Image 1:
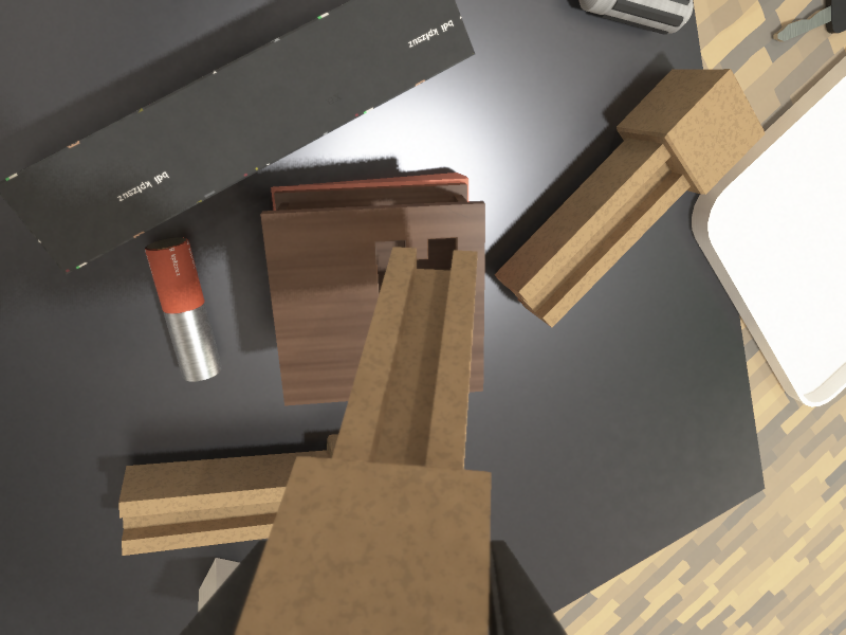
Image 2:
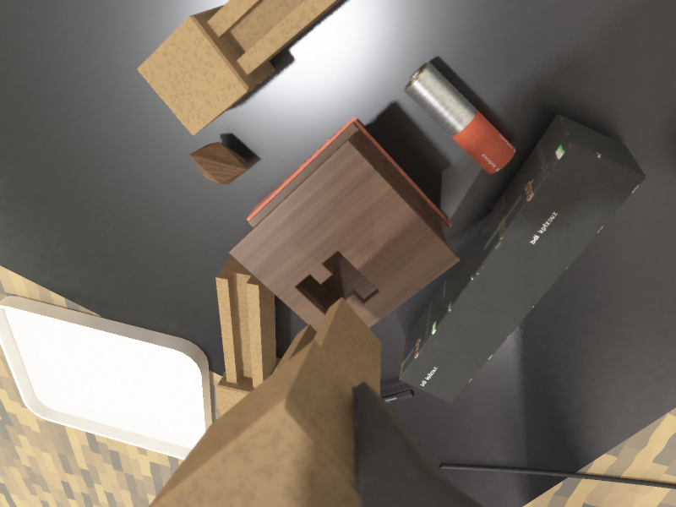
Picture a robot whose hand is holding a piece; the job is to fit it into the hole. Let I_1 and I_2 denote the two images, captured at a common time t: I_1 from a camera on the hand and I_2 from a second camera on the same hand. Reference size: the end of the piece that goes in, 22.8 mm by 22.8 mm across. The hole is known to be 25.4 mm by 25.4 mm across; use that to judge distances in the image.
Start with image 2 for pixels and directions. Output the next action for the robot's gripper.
Tilt the piece's back end 3° to the right and 18° further from the camera, pivoting on its tip. Move the piece 3.7 mm to the left and 6.0 mm nearer to the camera. Then slide it straight in.
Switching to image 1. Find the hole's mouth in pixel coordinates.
[417, 278]
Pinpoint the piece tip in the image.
[434, 284]
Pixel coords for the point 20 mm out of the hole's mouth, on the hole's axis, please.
[424, 300]
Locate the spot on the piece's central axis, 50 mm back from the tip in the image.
[413, 411]
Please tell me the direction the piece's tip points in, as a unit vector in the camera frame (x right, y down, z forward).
[0.10, -0.59, 0.80]
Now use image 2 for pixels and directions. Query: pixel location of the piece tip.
[338, 338]
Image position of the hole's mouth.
[337, 289]
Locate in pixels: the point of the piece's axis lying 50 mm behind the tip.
[322, 388]
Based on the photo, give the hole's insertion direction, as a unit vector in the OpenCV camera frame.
[0.08, -0.42, 0.90]
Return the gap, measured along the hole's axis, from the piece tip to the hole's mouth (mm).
26.2 mm
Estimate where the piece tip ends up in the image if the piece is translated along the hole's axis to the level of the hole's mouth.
[343, 302]
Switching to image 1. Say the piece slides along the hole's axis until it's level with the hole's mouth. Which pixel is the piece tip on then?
[424, 258]
